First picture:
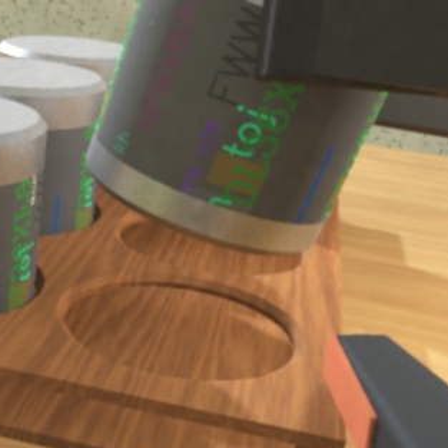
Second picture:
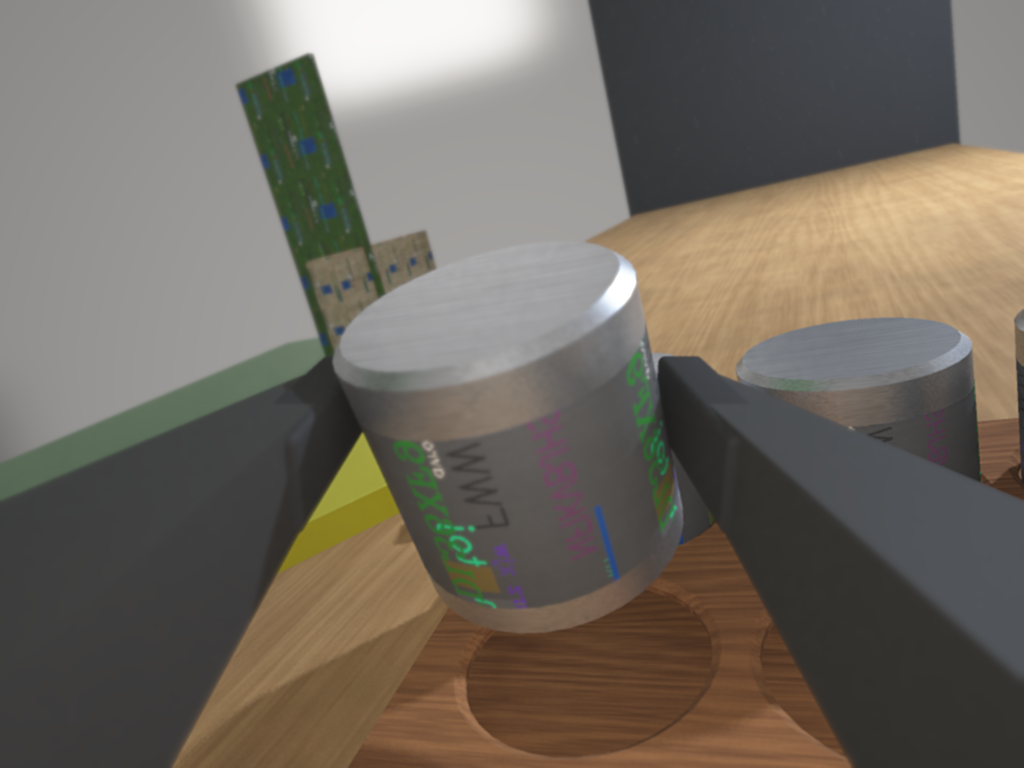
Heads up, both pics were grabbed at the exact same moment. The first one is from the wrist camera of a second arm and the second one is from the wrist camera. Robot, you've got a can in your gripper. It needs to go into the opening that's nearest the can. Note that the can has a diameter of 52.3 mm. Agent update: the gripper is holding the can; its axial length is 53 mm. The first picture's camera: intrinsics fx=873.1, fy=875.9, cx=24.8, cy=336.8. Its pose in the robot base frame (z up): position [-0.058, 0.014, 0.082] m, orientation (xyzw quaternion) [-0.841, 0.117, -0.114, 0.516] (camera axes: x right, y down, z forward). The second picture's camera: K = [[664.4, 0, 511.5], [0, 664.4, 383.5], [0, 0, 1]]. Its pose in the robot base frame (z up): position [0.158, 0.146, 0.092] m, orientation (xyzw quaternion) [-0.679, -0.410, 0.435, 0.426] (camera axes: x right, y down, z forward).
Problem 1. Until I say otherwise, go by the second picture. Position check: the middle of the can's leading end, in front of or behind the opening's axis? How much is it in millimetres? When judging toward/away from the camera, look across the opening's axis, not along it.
0.3 mm behind

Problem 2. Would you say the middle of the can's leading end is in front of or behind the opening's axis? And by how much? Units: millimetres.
0.3 mm behind

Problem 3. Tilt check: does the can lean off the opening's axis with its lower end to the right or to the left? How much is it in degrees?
3 degrees right

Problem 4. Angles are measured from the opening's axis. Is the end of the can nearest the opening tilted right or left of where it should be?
right

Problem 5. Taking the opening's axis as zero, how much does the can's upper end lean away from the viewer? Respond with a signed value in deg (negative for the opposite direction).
-12

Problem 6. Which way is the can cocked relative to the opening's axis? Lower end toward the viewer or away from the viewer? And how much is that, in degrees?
12 degrees away
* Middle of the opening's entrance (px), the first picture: (179, 320)
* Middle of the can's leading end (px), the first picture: (196, 204)
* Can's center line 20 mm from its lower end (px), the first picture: (232, 115)
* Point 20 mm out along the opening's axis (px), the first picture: (192, 238)
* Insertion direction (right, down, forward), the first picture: [-0.07, 0.89, 0.44]
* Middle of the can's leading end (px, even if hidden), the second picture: (554, 534)
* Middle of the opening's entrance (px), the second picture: (583, 648)
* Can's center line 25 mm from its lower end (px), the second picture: (522, 434)
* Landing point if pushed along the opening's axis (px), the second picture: (583, 647)
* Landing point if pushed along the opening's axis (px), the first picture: (177, 319)
